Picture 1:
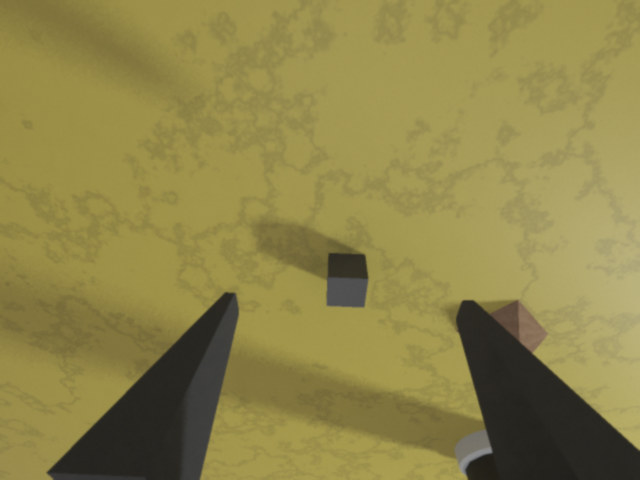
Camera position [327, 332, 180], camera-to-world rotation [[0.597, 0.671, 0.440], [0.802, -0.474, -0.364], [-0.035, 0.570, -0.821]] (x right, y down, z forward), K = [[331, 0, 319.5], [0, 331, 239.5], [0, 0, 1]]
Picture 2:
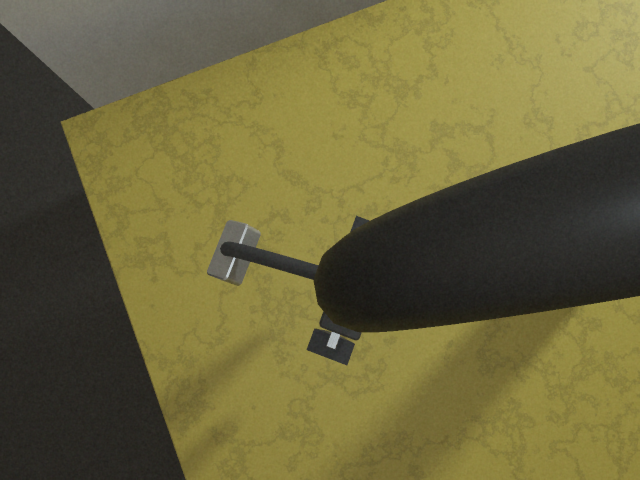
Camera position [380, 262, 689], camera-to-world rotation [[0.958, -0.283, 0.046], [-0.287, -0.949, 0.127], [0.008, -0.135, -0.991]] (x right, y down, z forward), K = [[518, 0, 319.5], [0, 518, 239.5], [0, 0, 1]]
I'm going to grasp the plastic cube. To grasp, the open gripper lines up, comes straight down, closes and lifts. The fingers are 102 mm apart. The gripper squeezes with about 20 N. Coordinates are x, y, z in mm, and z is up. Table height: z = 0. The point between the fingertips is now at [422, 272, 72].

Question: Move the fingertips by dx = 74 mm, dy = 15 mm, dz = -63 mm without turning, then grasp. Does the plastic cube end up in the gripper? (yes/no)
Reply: no

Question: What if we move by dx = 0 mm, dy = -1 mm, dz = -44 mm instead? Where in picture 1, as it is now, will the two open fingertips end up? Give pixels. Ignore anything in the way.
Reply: [254, 247] and [432, 253]

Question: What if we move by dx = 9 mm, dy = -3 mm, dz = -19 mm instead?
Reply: [253, 287] and [449, 294]
